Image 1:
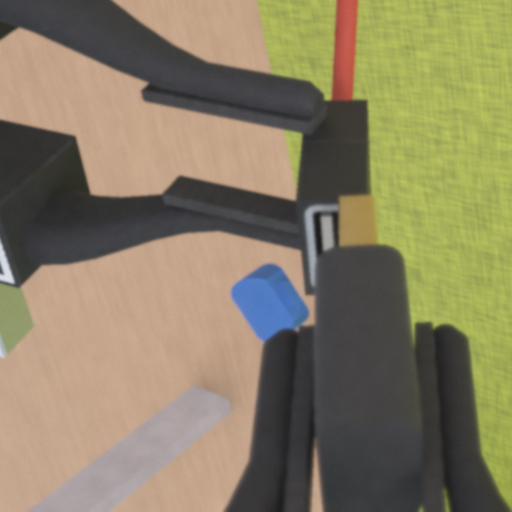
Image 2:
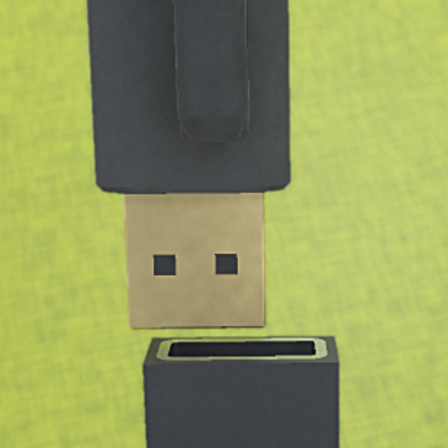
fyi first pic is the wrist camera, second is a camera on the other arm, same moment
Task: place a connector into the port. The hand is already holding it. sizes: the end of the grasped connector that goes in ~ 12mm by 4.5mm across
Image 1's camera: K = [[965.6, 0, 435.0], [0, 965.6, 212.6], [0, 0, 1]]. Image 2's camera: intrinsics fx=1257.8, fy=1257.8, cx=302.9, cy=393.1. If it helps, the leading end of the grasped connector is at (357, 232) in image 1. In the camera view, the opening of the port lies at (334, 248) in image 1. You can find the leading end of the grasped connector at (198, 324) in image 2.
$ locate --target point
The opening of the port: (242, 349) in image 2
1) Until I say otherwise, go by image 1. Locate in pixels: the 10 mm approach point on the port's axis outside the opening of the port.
(332, 300)

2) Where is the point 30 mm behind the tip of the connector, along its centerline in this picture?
(367, 413)

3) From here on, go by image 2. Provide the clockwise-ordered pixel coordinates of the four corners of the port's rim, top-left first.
(171, 342), (314, 340), (316, 356), (166, 358)

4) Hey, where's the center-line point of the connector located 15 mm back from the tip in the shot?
(194, 152)

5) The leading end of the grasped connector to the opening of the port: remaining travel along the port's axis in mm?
1.5 mm

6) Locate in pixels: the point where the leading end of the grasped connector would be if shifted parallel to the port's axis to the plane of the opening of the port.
(199, 340)

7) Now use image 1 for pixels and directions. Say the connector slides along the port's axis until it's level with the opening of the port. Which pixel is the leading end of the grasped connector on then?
(358, 224)

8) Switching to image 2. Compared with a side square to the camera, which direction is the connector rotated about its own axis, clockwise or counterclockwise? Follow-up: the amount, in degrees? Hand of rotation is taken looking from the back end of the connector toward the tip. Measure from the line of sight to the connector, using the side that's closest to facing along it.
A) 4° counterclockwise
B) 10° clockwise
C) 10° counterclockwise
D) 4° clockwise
D

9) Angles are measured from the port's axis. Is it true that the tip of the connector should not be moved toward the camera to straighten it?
Yes

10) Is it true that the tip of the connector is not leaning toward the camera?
No

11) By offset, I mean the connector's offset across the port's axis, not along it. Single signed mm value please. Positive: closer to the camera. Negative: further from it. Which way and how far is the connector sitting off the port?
-3.4

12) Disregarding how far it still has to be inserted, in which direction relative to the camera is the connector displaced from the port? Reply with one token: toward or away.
away

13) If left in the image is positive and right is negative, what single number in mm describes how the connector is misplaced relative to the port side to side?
+3.8 mm

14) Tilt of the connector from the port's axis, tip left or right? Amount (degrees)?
0°

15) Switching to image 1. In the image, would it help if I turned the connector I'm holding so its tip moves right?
Yes

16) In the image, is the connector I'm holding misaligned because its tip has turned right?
No
